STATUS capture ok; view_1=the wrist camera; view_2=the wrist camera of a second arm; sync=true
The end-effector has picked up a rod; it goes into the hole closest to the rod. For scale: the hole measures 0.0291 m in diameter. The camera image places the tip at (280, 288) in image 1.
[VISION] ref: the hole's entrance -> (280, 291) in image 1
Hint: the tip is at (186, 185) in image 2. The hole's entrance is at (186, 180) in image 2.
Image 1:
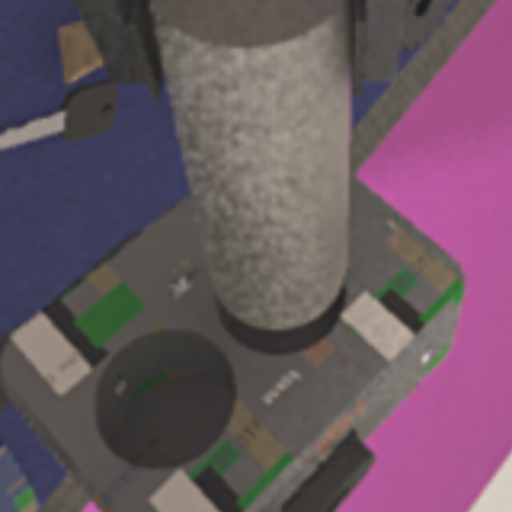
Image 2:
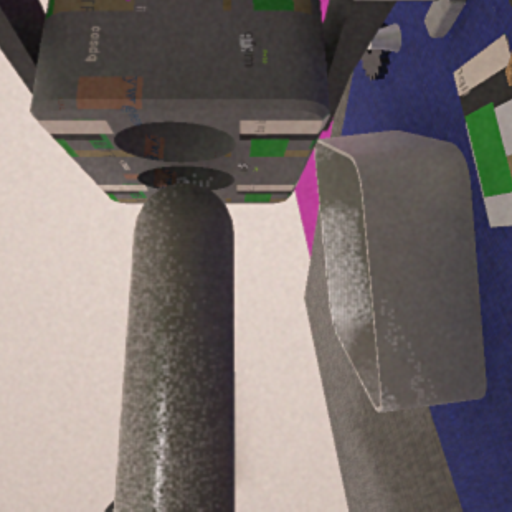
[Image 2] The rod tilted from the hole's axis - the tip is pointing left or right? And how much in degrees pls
0 degrees
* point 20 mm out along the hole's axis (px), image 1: (276, 248)
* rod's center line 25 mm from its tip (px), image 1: (275, 232)
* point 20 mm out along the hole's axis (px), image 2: (184, 248)
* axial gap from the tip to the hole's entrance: 0.16 cm
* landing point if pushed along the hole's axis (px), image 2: (186, 180)
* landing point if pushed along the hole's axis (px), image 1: (281, 291)

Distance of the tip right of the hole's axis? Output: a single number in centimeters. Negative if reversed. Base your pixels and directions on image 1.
0.01

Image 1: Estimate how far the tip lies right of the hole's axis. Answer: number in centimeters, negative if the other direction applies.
0.01
